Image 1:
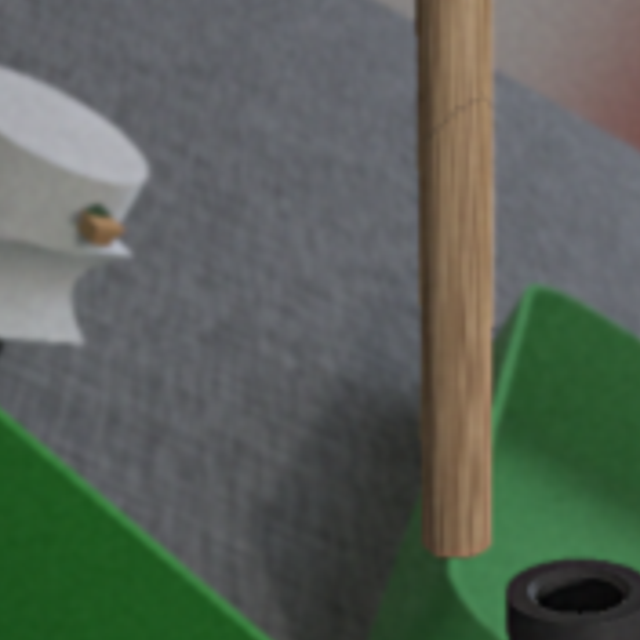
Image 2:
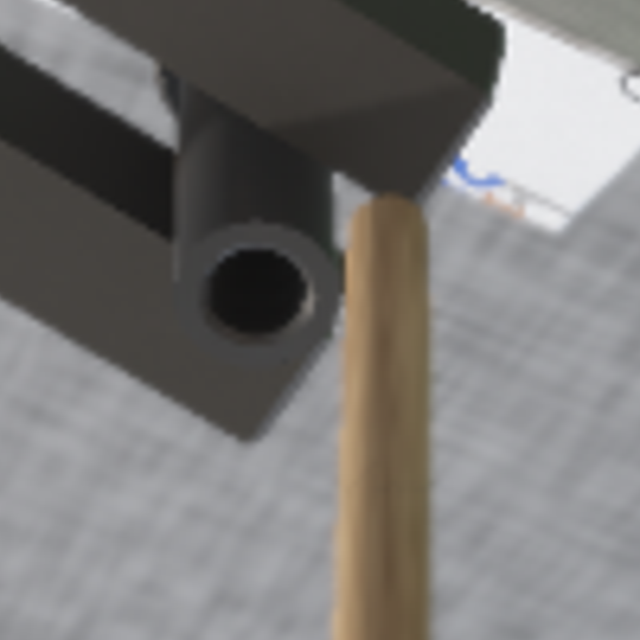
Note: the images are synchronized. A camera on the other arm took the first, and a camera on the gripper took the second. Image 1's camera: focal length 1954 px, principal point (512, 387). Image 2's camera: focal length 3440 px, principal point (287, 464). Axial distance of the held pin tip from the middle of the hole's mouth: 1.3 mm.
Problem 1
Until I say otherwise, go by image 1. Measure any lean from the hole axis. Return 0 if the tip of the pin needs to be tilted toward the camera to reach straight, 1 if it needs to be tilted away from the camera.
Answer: 0
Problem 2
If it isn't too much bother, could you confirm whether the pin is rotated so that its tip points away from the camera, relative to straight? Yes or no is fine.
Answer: Yes
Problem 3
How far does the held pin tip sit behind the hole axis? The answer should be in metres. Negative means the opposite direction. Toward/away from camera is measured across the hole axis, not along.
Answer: 0.0037
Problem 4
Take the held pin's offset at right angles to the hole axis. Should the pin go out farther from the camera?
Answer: No
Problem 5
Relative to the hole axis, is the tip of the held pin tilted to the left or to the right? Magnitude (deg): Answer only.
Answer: left, 1°
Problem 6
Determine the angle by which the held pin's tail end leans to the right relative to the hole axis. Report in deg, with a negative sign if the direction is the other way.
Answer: 1
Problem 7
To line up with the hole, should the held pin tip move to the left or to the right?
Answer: right
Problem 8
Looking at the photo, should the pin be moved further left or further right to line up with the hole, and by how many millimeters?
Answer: Further right, 7.1 mm
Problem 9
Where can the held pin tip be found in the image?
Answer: (456, 545)
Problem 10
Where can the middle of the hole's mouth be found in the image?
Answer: (579, 589)
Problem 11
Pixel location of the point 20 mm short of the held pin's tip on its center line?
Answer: (455, 223)
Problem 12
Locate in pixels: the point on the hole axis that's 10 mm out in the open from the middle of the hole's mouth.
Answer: (577, 429)
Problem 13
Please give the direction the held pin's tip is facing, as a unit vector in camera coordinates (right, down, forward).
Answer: [-0.01, 0.92, 0.39]
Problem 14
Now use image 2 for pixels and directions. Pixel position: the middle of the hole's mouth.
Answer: (256, 295)
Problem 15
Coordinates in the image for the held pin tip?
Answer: (388, 229)
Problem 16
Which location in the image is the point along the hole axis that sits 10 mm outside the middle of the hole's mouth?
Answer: (258, 396)
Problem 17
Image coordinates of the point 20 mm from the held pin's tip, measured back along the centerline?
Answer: (386, 439)
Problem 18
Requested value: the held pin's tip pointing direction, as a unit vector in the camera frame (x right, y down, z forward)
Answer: [0.03, -0.53, 0.85]
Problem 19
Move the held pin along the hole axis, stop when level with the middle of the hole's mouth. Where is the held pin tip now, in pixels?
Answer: (387, 217)
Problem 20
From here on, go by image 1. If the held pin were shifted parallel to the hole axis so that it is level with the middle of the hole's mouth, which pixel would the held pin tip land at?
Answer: (457, 564)
